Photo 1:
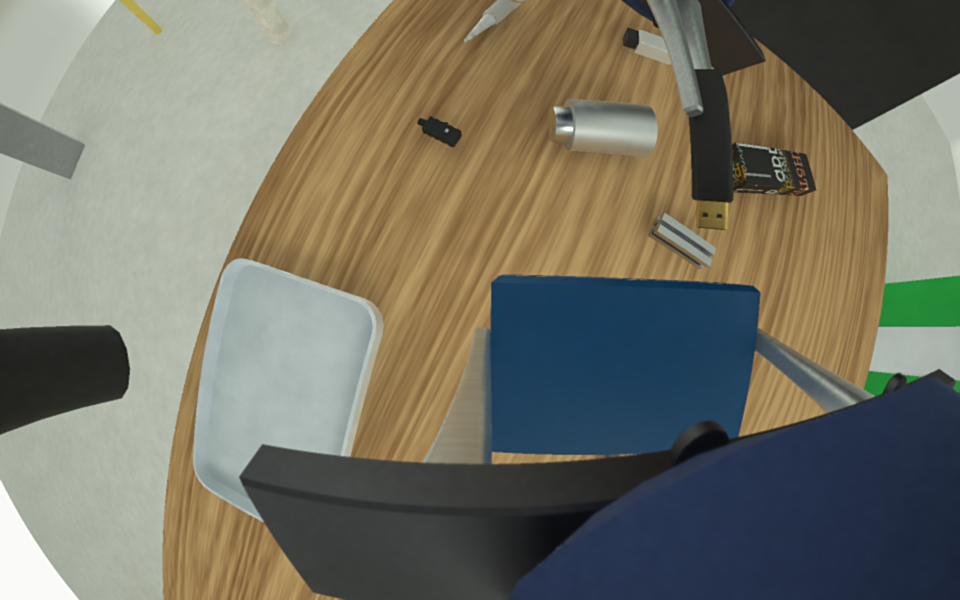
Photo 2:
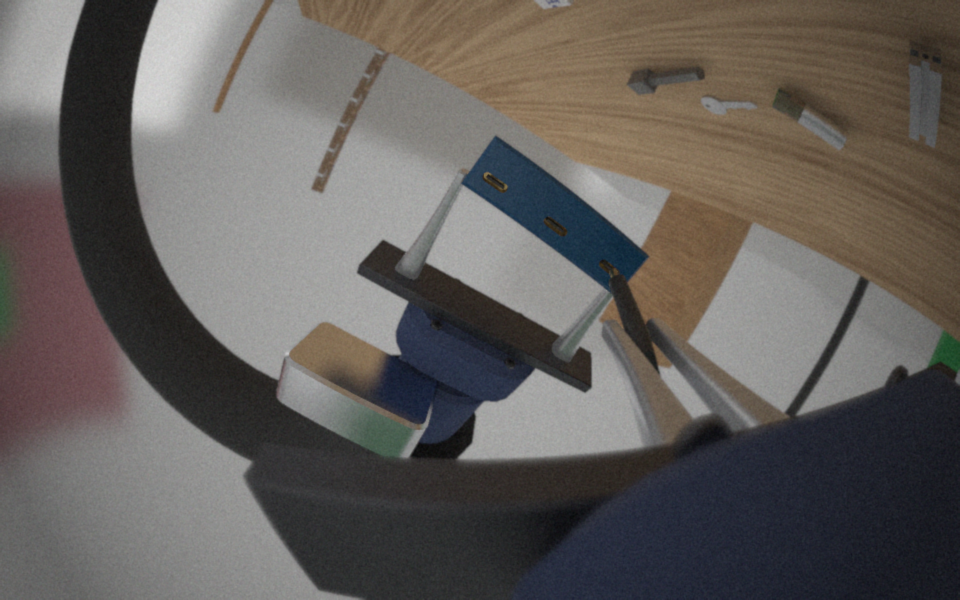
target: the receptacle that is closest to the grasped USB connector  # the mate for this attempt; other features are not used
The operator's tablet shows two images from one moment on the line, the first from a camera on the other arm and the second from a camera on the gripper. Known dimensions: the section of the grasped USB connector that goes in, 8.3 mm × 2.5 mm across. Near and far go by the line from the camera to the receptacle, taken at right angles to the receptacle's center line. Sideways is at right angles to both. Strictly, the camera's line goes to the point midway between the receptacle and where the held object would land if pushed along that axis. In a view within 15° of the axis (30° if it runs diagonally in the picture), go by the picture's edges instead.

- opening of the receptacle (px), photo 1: (717, 283)
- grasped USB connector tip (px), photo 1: (711, 228)
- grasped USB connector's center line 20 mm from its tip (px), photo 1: (711, 149)
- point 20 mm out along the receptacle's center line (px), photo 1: (717, 203)
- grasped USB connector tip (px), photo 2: (616, 279)
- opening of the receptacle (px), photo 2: (609, 268)
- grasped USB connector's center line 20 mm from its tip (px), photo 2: (629, 314)
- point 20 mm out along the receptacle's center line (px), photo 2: (626, 292)
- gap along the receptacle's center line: 13 mm
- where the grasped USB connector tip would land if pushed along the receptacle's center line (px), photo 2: (605, 265)
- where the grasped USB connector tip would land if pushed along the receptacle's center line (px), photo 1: (710, 282)

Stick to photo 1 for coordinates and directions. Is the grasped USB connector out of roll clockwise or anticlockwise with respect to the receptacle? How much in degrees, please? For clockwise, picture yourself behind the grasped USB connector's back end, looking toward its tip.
28 deg clockwise

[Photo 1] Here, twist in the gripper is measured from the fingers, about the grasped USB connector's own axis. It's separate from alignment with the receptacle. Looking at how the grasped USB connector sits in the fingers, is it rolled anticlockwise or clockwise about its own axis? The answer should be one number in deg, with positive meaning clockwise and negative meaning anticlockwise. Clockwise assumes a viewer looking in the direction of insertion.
-26

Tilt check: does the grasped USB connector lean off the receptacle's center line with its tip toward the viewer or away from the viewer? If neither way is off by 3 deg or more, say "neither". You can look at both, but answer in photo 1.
away

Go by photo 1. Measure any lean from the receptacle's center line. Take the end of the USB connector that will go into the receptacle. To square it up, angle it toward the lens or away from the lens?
Toward the lens

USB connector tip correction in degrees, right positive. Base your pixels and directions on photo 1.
3

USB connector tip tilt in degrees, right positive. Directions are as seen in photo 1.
-3

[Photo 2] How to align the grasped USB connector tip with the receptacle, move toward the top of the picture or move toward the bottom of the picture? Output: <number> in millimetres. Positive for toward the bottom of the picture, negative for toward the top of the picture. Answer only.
1
